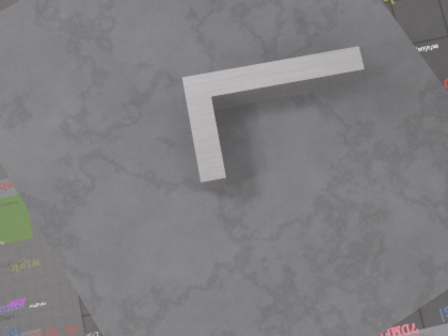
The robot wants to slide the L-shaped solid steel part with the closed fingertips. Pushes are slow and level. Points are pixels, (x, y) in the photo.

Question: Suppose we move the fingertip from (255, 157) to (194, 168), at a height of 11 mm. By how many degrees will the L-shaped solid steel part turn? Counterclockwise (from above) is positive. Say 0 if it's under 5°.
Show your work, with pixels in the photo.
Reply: In the photo, it goes mostly left.
The center of mass is at (252, 101).
The push's line passes below the center of mass.
Pushing left, below the center of mass, turns it clockwise.
Answer: -19
